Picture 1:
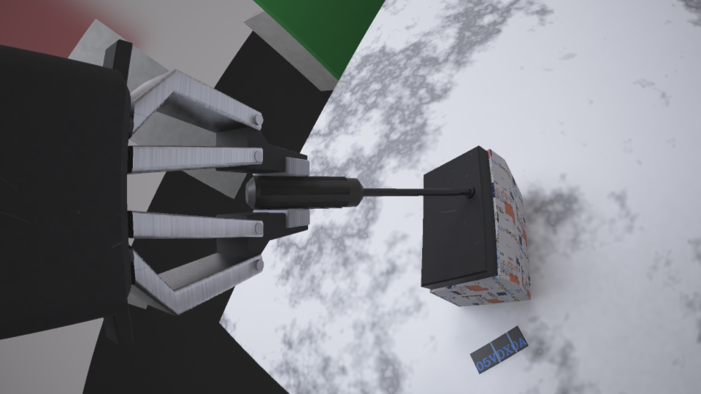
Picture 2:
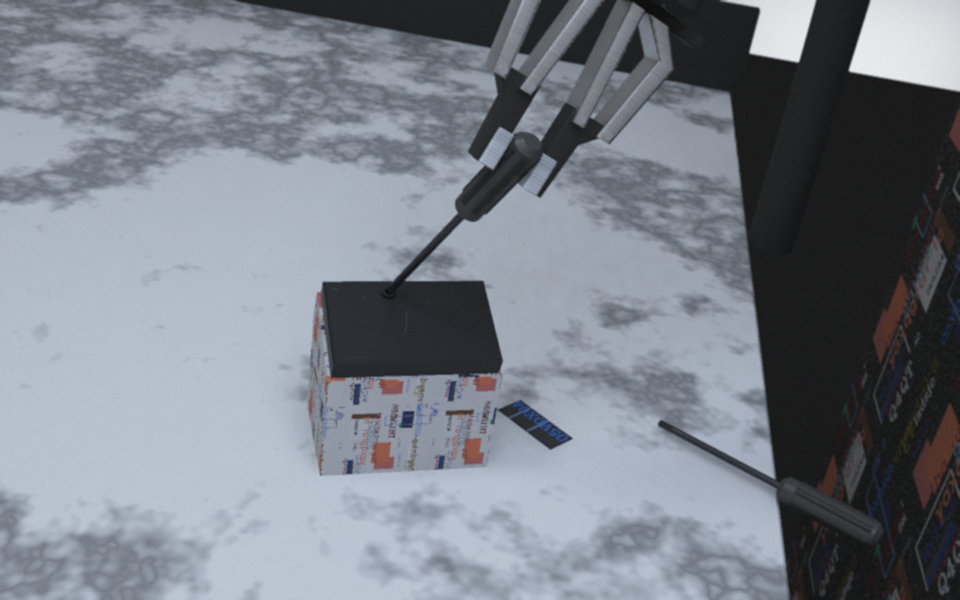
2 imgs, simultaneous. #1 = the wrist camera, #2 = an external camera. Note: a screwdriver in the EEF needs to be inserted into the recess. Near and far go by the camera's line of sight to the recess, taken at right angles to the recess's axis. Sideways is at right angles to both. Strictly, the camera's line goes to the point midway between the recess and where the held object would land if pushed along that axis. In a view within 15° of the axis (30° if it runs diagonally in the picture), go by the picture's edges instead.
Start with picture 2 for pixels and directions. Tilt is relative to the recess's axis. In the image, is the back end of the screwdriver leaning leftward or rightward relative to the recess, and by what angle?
Rightward, 20°
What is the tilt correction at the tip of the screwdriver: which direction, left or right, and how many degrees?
Right, 20°
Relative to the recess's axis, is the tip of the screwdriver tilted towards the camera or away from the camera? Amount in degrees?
5° away
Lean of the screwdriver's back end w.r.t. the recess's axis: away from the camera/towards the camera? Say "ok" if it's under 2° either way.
Towards
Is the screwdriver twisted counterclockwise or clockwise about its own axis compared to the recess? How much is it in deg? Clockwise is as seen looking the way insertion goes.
Can't tell exactly from this view: somewhere between 36° clockwise and 3° counterclockwise. A closer look or another angle would help.
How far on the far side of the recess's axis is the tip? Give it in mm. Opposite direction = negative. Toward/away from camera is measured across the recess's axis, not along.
0.6
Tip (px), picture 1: [468, 192]
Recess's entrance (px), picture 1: [468, 191]
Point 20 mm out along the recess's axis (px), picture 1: [449, 181]
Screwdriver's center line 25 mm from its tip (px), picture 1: [440, 192]
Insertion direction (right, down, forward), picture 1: [0.82, 0.34, 0.46]
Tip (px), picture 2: [390, 289]
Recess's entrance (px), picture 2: [388, 291]
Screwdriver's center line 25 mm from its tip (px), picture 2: [411, 267]
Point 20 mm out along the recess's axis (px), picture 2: [394, 267]
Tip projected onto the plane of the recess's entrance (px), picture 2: [390, 290]
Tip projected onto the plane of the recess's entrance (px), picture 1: [469, 192]
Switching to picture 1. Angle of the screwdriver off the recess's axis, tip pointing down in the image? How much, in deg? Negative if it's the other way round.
-20
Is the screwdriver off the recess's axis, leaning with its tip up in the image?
Yes
